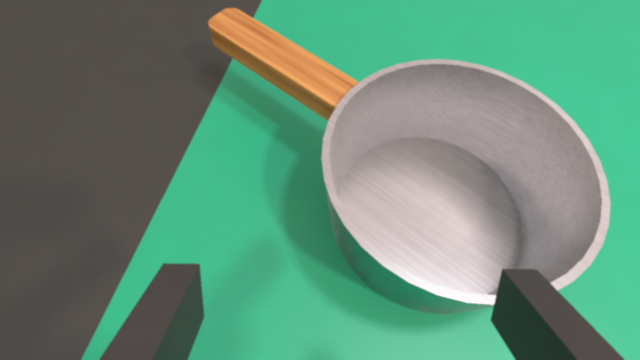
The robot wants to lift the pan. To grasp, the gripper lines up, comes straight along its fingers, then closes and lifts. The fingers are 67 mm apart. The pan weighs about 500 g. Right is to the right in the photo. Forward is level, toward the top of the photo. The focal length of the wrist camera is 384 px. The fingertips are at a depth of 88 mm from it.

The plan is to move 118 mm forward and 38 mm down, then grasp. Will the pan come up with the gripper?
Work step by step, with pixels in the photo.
Open fingertips: (260, 54) and (403, 58)
Their height above the table: 79 mm
Way in: clear.
Between the pads: nothing. They close 19 mm to the side of it.
Answer: No
